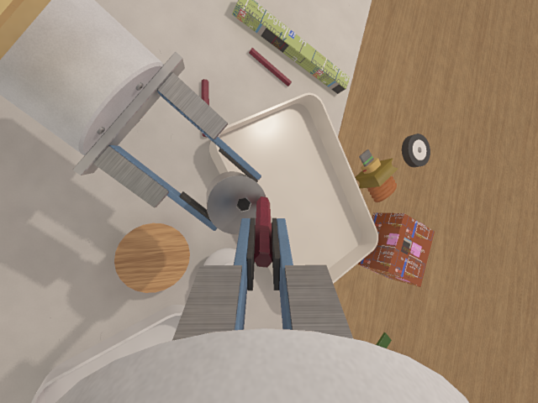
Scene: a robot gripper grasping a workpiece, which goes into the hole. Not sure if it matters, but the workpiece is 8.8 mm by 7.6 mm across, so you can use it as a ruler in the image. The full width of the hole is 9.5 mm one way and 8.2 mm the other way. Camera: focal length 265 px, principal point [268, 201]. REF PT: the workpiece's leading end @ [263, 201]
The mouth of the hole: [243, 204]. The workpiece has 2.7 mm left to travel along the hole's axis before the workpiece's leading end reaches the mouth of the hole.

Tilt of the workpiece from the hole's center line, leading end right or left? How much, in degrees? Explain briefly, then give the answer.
Leading end at [263, 201]
50 mm back along its center line: [263, 241]
If it were straight, that would be at [286, 221]
The difference has a component of 21.6 px left
At about 2.02 px/mm, that's 21.6 / 2.02 = 10.7 mm
Its tail end leans asin(10.7 / 50) = 12° that way, so its leading end points right
Answer: right, 12°
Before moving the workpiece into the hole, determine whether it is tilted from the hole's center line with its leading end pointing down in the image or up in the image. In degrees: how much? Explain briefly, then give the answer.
Leading end at [263, 201]
50 mm back along its center line: [263, 241]
If it were straight, that would be at [286, 221]
The difference has a component of 19.3 px down in the image
At about 1.99 px/mm, that's 19.3 / 1.99 = 9.7 mm
Its tail end leans asin(9.7 / 50) = 11° that way, so its leading end points up in the image
Answer: up, 11°
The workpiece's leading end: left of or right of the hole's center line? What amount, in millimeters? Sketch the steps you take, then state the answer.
Leading end at [263, 201], hole at [243, 204]
Gap along the axis ≈ 2.7 mm
Pushed straight in, it lands at [262, 201]
Its miss has a component of 18.9 px right
Scale that way ≈ 1.49 px/mm
Offset = 18.9 / 1.49 = 12.7 mm
Answer: right, 12.7 mm
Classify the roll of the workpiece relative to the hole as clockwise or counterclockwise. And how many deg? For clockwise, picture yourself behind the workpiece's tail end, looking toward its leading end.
clockwise, 17°
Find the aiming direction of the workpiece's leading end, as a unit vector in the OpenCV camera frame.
[-0.02, -0.38, 0.92]
